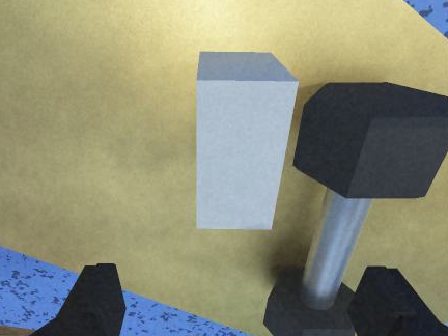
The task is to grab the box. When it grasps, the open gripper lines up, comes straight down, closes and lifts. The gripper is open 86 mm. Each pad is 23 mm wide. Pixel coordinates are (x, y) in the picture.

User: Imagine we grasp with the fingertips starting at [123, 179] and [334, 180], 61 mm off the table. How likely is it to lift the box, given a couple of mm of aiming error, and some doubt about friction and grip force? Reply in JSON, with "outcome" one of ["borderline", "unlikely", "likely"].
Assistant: {"outcome": "unlikely"}
